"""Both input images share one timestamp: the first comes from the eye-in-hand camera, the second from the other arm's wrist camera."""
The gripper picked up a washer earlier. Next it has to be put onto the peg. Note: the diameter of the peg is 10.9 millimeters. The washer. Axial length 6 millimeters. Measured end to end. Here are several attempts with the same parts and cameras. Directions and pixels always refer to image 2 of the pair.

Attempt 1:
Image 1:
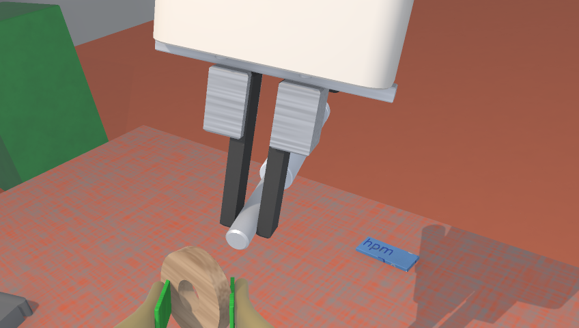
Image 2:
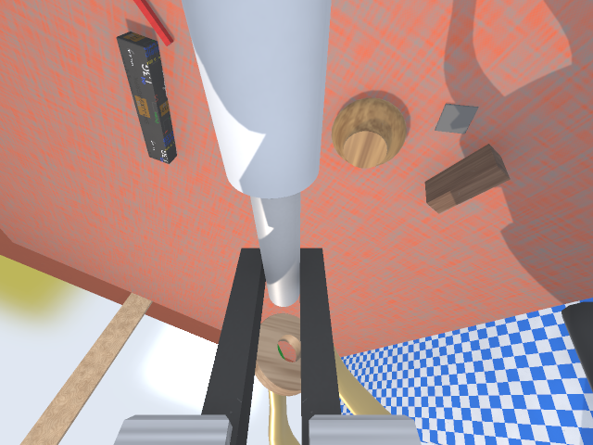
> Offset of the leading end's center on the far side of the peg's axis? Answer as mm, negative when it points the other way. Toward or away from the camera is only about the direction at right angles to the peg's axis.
-7.9

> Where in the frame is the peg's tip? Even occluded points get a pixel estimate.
(284,293)

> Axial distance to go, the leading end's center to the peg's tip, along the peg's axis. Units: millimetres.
36.5 mm

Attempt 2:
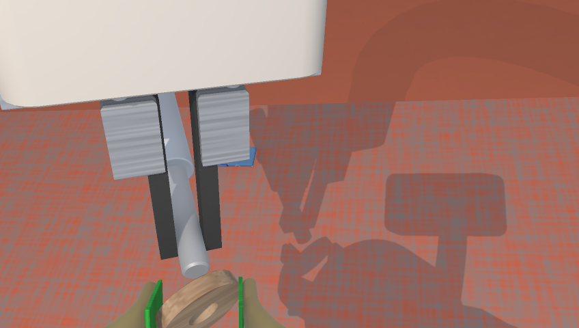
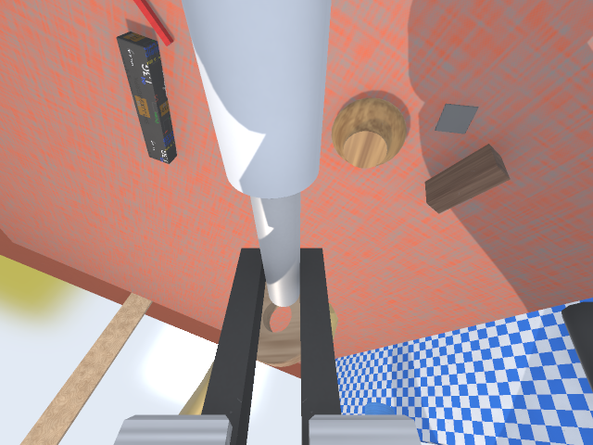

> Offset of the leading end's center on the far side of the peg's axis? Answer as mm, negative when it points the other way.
-2.4

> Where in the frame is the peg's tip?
(284,293)

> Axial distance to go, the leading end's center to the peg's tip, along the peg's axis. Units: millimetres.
13.2 mm

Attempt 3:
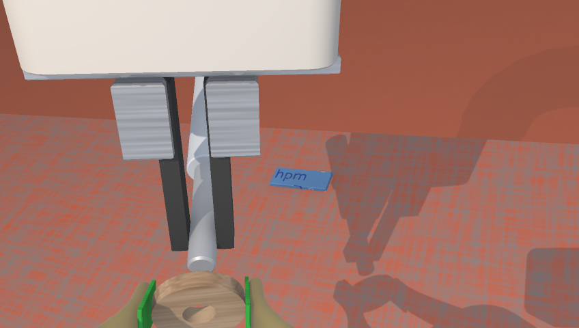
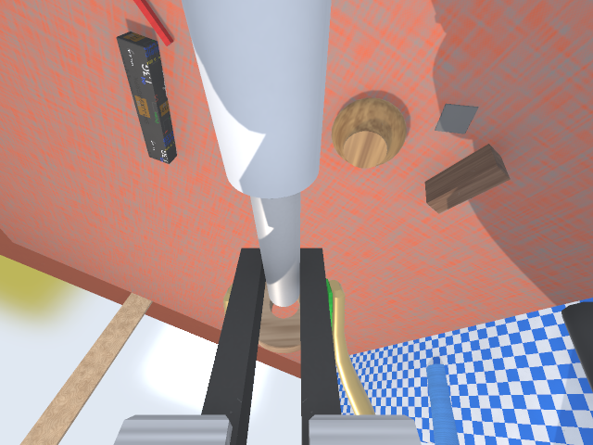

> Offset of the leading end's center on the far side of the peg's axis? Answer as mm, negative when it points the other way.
1.8

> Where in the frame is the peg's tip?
(284,293)

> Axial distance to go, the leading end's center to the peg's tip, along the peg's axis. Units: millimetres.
12.4 mm

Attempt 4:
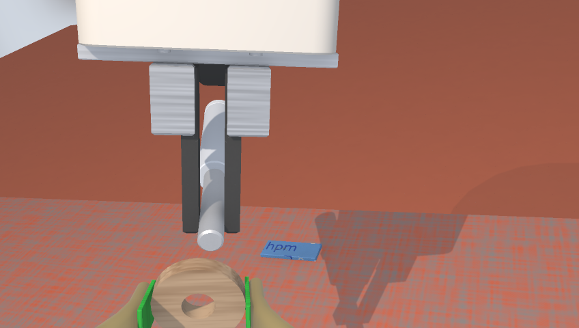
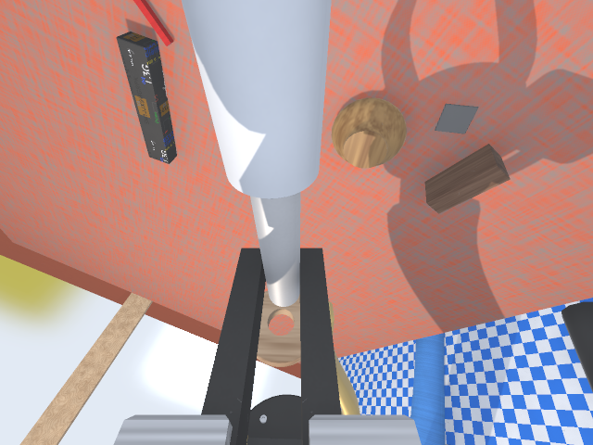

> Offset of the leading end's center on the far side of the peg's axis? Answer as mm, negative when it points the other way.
1.3

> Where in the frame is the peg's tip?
(284,293)

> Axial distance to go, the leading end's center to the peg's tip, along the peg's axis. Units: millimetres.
29.4 mm

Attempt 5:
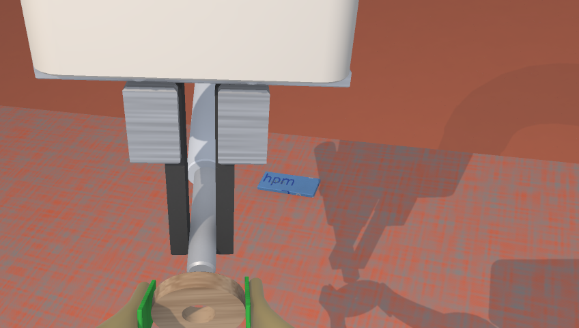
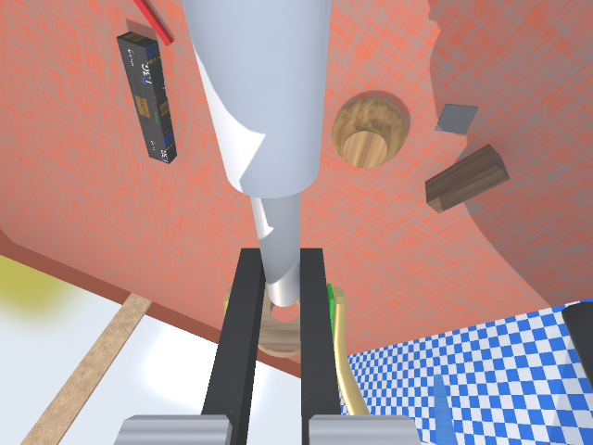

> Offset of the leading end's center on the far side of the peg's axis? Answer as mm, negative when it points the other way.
0.0

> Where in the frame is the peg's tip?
(284,293)

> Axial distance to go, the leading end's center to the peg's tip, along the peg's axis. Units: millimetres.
11.4 mm

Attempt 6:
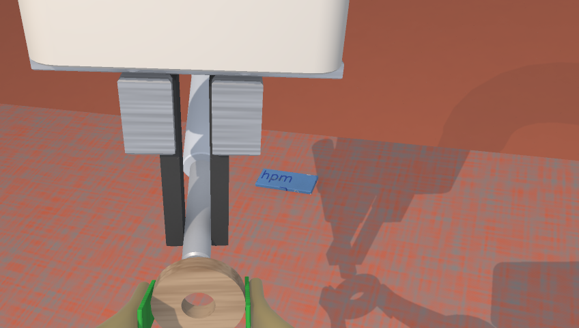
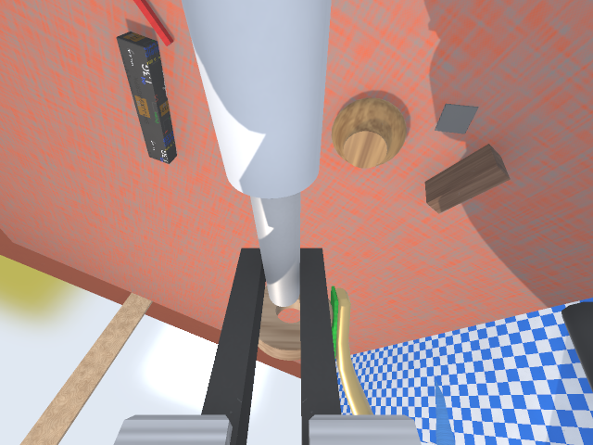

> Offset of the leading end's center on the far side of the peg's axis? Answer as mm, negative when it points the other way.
-0.4

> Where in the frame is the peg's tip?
(284,293)

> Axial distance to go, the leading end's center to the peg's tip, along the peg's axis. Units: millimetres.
13.8 mm
